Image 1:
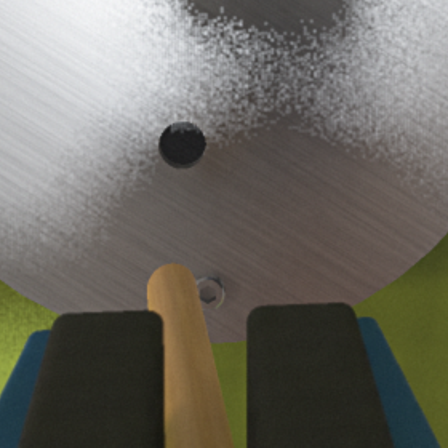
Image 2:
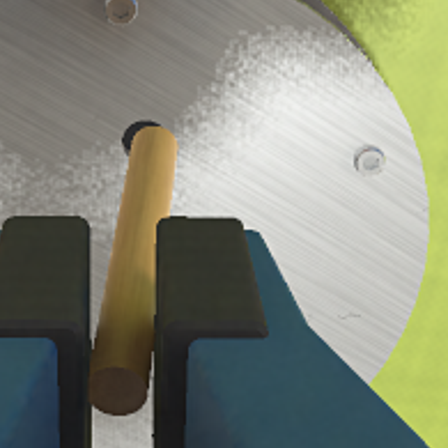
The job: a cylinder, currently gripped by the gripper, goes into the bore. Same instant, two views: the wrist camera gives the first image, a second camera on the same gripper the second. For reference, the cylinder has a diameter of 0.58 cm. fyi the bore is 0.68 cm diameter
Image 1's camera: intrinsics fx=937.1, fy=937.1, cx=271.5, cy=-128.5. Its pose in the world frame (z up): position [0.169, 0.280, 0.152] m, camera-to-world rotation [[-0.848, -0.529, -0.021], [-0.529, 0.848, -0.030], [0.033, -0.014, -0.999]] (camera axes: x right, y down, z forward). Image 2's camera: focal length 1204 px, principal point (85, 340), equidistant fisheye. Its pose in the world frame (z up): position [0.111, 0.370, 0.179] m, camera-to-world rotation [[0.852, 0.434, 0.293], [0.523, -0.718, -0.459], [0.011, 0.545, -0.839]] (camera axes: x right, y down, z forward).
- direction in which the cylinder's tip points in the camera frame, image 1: [-0.16, 0.07, 0.98]
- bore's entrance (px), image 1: (182, 145)
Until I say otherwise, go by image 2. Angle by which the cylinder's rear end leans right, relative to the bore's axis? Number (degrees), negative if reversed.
-8
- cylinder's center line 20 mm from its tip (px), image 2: (142, 228)
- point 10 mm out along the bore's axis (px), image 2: (148, 170)
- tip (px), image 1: (171, 288)
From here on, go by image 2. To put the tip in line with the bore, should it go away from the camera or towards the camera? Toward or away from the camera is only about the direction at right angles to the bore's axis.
away
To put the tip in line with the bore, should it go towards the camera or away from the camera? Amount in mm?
10 mm away
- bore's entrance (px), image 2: (145, 141)
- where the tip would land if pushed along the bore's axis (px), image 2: (143, 78)
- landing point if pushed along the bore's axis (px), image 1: (184, 215)
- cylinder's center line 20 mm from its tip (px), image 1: (183, 364)
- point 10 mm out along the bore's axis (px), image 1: (177, 166)
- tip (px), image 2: (154, 146)
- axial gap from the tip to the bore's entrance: 24 mm
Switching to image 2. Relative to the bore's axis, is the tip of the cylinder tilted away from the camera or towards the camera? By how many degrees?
2° towards
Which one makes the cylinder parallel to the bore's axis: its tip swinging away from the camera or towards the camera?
away
